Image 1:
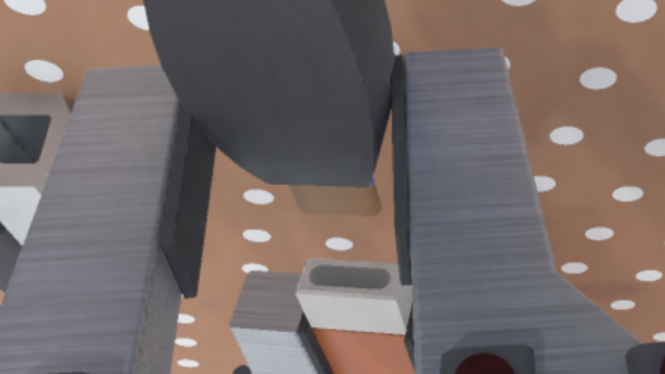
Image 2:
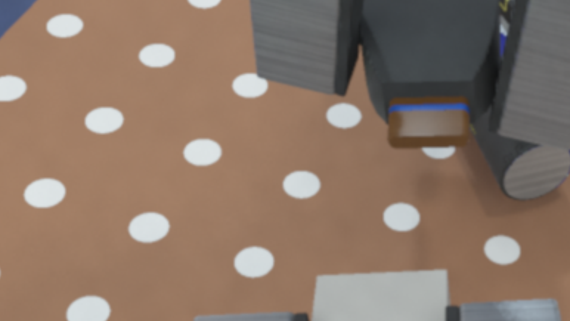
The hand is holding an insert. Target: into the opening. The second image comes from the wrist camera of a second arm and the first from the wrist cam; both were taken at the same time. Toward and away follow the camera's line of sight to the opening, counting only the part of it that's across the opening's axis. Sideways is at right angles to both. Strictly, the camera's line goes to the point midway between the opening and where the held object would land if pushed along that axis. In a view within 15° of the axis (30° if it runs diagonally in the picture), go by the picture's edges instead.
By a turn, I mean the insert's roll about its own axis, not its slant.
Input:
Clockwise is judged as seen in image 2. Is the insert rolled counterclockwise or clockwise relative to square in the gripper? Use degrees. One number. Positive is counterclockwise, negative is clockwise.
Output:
12
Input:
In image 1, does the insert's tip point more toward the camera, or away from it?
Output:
Away
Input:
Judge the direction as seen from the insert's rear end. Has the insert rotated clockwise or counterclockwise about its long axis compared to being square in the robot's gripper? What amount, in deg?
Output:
Clockwise, 12°
